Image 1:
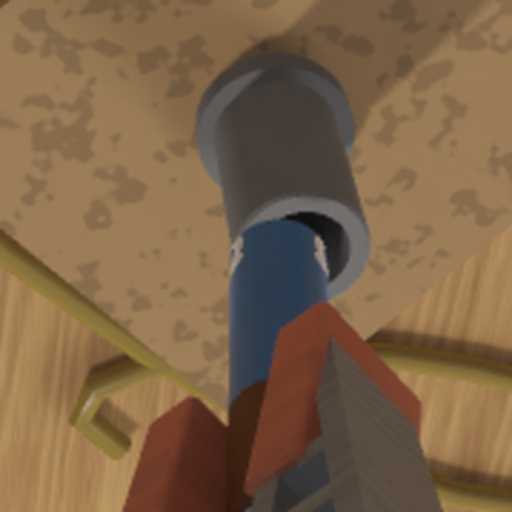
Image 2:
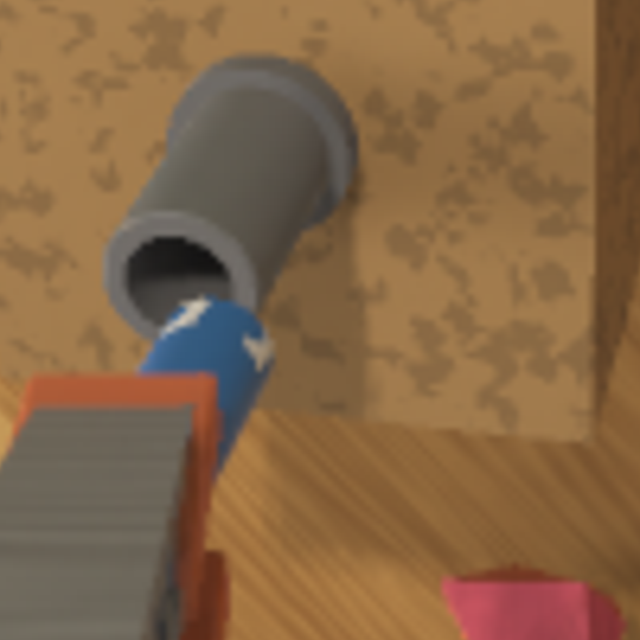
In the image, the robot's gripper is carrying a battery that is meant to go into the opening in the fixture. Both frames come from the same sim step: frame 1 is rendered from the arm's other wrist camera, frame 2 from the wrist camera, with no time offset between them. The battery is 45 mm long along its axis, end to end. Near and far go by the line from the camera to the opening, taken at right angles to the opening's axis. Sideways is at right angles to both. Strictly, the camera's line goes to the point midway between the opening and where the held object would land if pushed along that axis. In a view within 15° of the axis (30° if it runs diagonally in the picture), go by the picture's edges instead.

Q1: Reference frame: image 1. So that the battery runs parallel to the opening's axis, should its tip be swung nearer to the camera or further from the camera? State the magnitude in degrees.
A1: further, 0.4 degrees

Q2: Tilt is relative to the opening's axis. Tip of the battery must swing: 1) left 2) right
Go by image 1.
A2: 1

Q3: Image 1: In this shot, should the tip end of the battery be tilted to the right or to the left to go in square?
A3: It should be tilted to the left.

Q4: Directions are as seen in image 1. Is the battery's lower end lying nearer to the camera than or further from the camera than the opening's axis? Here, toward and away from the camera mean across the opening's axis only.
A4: nearer

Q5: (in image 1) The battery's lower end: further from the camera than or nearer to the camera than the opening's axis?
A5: nearer
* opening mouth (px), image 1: x=302, y=252
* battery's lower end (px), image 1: x=278, y=256
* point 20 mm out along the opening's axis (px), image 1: x=326, y=355
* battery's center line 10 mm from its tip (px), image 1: x=279, y=311
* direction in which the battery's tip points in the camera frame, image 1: [-0.11, -0.51, 0.85]
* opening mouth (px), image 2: x=179, y=286
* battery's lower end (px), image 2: x=219, y=348
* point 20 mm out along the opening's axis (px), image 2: x=110, y=401
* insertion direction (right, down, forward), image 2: [0.23, -0.46, 0.86]
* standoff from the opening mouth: 8.7 mm
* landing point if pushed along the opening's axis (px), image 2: x=245, y=298
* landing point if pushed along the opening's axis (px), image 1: x=269, y=214
